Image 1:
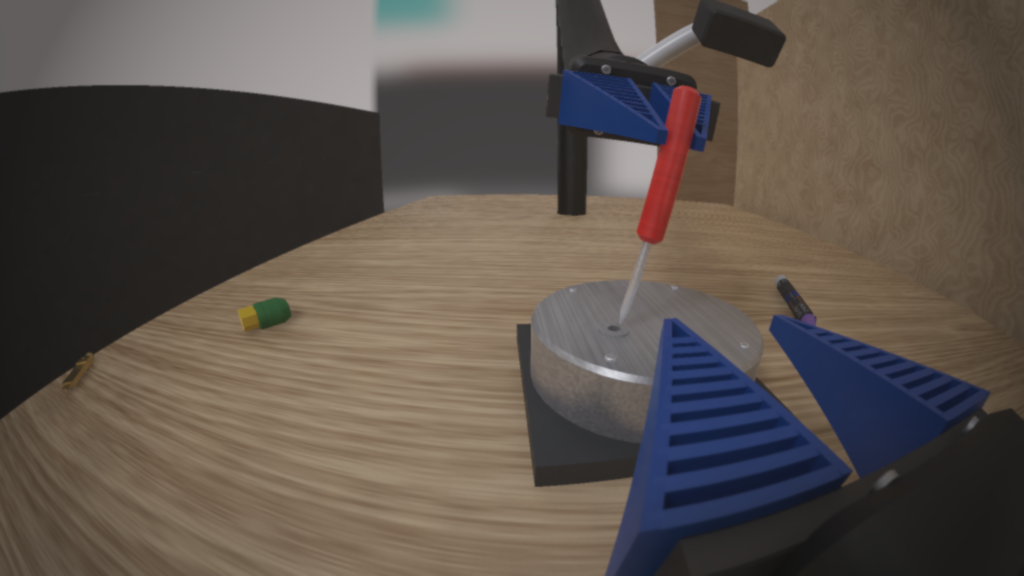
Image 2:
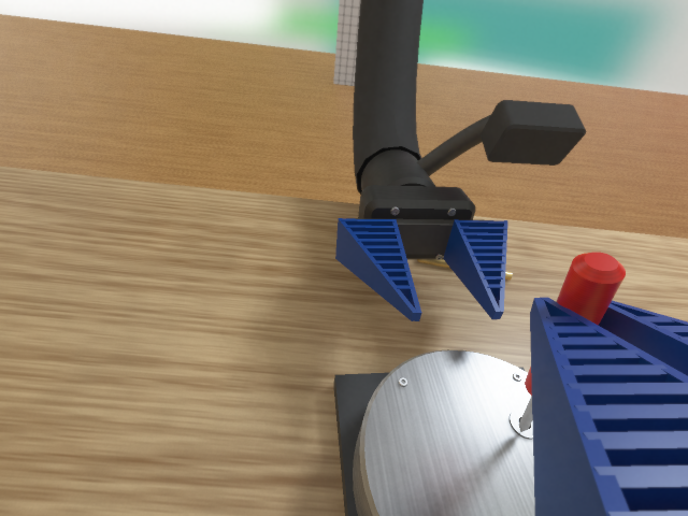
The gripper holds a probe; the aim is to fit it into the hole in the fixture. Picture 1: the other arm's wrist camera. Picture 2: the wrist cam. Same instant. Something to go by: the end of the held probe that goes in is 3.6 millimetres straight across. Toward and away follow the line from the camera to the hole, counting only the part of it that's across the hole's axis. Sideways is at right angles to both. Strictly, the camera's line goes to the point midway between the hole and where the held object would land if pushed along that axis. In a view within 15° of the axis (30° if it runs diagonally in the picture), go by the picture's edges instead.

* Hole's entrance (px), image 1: [613, 328]
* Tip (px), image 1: [620, 323]
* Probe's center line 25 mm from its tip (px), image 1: [640, 263]
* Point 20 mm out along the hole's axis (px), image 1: [618, 278]
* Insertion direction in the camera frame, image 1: [0.01, 0.94, 0.33]
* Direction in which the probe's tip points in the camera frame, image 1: [-0.22, 0.92, 0.33]
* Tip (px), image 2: [521, 431]
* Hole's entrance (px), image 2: [524, 422]
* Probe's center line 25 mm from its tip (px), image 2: [534, 402]
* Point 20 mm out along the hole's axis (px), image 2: [548, 399]
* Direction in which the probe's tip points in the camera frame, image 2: [0.14, 0.73, 0.67]
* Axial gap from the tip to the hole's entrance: 0 mm
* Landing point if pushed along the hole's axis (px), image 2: [520, 431]
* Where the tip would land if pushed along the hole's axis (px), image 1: [620, 324]
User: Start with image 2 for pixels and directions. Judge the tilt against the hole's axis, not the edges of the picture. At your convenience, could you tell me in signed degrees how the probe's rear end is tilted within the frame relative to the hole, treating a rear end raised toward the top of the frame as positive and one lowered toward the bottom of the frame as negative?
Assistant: +8°
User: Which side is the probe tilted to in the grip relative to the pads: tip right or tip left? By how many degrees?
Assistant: 9° right
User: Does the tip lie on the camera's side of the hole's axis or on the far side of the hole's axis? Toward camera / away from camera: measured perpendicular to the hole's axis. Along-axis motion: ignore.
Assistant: Camera's side
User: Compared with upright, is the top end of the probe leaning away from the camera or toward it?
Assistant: toward
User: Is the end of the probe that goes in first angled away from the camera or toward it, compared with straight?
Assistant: away
